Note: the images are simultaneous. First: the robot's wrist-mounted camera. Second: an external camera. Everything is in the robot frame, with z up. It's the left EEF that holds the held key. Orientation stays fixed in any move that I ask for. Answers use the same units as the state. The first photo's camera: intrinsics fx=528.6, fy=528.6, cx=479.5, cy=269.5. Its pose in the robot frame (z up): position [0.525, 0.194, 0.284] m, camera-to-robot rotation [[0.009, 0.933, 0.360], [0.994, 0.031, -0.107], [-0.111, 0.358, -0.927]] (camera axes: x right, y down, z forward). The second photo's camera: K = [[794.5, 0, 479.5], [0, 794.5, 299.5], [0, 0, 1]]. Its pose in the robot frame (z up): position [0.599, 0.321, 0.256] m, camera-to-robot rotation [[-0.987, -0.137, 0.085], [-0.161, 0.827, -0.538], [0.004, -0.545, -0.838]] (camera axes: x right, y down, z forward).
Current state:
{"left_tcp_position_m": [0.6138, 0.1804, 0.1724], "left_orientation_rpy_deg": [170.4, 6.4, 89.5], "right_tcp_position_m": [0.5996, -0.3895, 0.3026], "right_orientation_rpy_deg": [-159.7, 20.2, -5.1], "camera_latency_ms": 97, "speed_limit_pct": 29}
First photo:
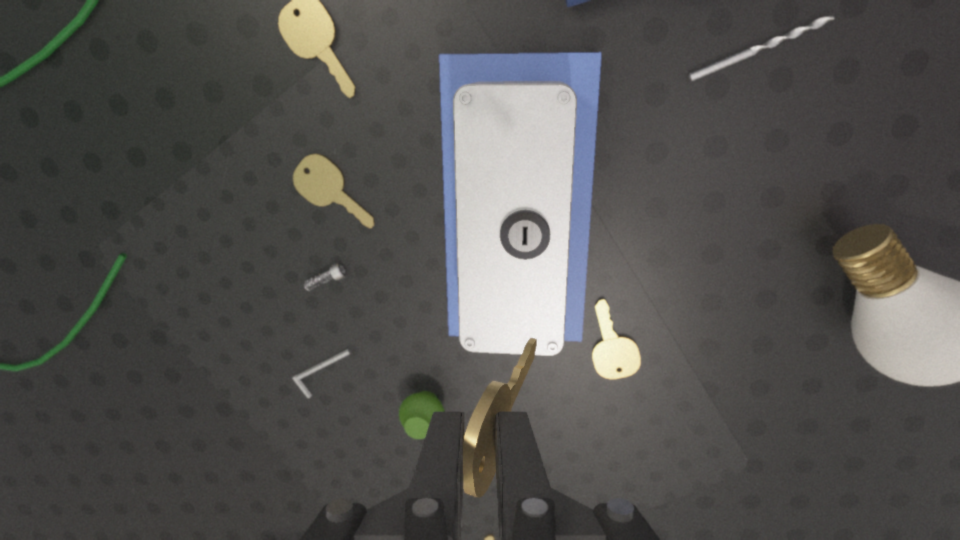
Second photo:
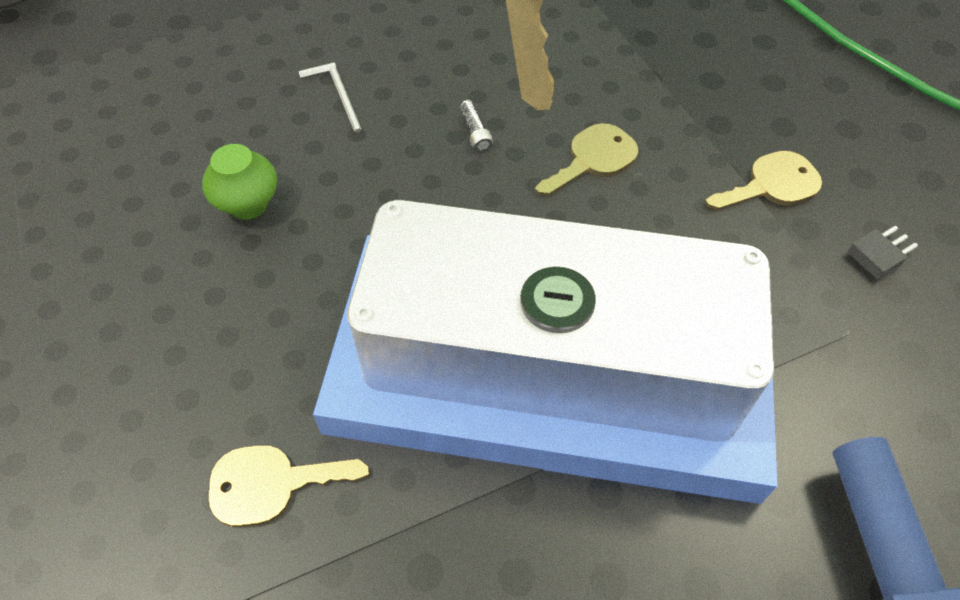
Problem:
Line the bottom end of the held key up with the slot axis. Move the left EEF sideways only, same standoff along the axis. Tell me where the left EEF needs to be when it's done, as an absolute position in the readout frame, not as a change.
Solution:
[0.6045, 0.1749, 0.1724]
